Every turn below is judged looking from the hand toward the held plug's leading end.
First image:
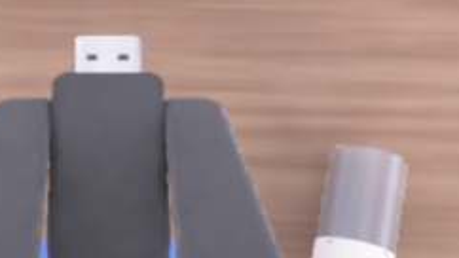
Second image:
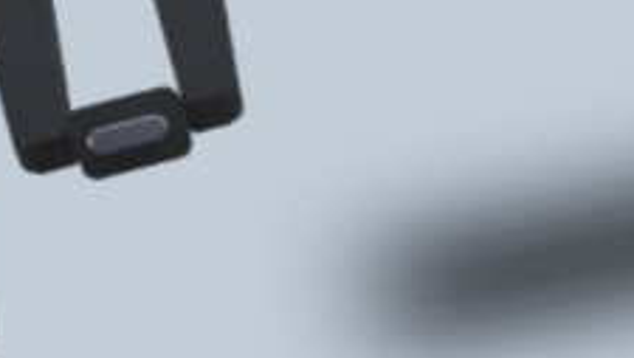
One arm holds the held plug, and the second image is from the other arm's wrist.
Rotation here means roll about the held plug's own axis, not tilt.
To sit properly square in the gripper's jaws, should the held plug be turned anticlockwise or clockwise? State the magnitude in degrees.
0°
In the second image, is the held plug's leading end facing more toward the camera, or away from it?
Toward
